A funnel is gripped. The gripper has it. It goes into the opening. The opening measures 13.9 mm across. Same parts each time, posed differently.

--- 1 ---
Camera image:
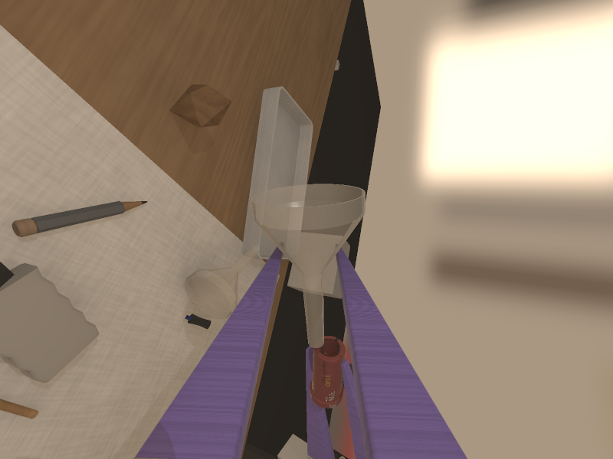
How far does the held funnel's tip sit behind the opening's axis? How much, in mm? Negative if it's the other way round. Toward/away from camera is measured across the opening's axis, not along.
2

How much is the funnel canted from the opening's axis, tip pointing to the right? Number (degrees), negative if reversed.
5

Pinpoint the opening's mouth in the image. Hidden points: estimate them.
(329, 347)

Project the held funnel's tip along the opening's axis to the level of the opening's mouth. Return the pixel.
(316, 343)

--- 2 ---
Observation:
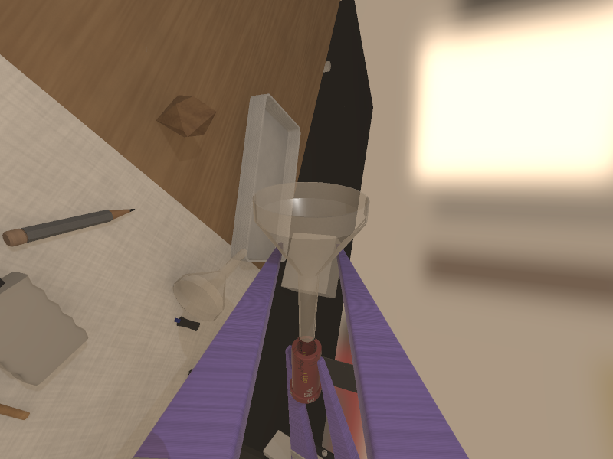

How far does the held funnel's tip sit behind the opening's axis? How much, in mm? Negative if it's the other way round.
0

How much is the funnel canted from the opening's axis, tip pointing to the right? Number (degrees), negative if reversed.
0

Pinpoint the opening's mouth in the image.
(306, 346)

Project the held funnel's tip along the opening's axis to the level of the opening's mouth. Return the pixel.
(306, 346)
